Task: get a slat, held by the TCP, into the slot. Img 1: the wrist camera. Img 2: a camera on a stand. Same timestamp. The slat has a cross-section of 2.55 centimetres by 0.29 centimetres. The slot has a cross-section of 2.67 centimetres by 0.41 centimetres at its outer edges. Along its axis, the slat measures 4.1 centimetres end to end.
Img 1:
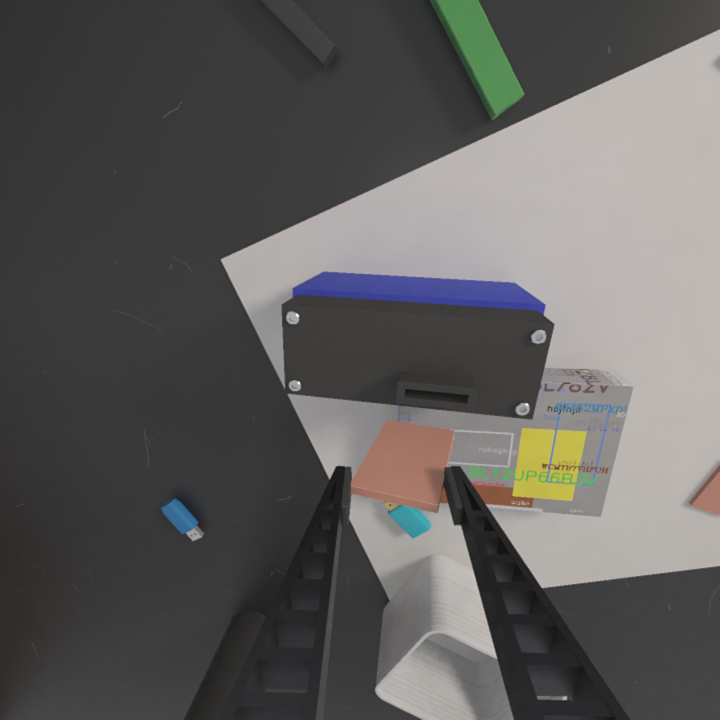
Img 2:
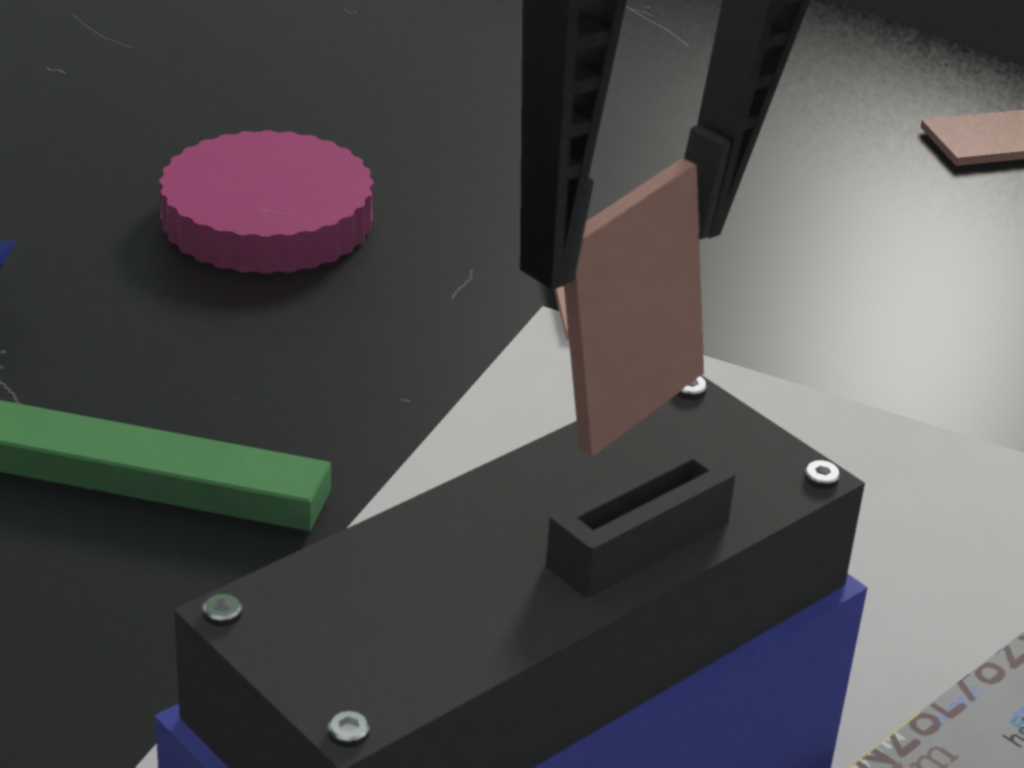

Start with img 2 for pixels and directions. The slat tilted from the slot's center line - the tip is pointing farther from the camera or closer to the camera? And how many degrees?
7° farther

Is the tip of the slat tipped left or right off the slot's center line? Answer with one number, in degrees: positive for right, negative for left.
8

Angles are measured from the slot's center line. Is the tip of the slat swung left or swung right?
It's swung right.

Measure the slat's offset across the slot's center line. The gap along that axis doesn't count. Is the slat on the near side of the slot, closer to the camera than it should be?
Yes

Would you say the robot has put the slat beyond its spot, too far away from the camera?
No

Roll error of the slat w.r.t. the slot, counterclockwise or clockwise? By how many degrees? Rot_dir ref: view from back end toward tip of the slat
3° counterclockwise

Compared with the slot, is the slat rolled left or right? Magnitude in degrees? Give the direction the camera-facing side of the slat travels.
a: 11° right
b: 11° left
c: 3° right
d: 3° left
c
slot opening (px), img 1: (436, 396)
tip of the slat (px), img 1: (419, 428)
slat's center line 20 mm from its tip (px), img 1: (408, 457)
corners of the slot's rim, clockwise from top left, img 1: (405, 388), (469, 395), (467, 403), (404, 397)
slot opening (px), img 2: (644, 493)
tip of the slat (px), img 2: (642, 411)
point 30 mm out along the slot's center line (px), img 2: (662, 344)
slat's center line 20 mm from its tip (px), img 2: (636, 313)
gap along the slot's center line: 21.7 mm
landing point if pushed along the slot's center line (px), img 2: (630, 518)
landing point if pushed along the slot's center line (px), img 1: (420, 401)

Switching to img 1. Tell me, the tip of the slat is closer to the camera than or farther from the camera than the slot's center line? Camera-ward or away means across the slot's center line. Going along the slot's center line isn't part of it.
farther
